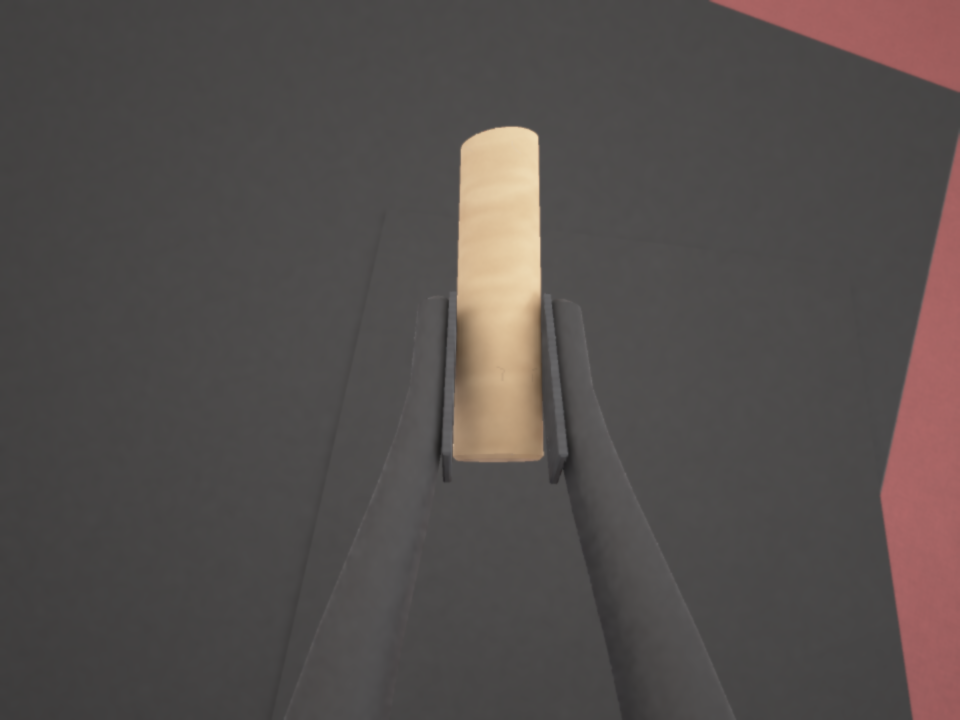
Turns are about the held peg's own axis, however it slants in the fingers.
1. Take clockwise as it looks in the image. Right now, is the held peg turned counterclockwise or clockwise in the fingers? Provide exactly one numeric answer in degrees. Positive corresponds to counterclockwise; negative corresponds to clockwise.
21.9

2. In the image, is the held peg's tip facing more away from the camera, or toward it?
Away

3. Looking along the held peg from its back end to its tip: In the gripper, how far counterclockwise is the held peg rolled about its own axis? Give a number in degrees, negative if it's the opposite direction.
21.9

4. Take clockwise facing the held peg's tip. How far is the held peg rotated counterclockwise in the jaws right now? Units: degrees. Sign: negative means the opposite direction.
-21.9
